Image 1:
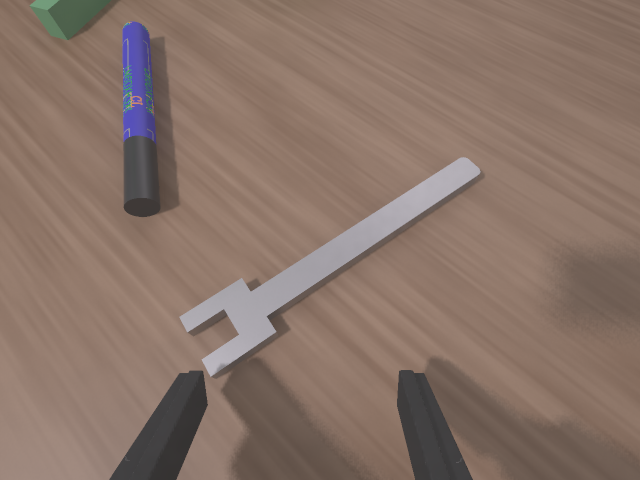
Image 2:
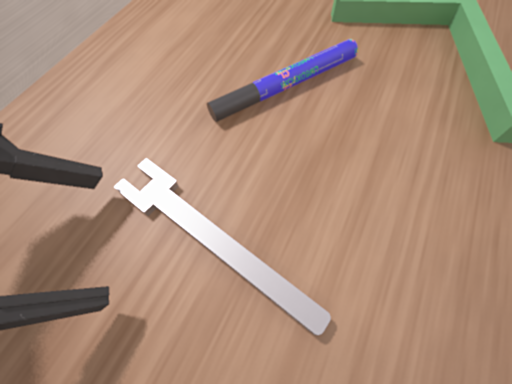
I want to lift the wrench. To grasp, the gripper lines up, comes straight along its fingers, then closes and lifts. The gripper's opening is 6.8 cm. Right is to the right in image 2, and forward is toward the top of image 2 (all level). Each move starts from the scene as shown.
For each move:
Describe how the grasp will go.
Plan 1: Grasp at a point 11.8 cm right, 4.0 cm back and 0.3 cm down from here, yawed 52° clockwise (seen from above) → The fingers miss it, and close on air.
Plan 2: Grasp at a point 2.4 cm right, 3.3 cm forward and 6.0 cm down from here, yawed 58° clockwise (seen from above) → A finger hits the table on the way in.
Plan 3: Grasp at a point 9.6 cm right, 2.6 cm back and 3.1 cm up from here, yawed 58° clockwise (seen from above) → The fingers miss it, and close on air.
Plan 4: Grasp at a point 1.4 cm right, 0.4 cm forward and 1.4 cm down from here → A finger hits the wrench on the way in.
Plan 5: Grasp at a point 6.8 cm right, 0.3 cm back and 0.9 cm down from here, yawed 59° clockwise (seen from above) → It's held firmly, and lifts cleanly.
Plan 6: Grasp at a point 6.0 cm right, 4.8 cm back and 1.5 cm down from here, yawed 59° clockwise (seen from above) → A finger hits the wrench on the way in.
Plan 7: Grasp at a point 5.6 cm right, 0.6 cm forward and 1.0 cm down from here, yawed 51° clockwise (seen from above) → It's held firmly, and lifts cleanly.
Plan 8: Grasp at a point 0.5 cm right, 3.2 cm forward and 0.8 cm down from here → It slips out of the fingers as they lift.
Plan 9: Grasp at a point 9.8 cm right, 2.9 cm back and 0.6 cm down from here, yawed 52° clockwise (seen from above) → It slips out as the fingers close.
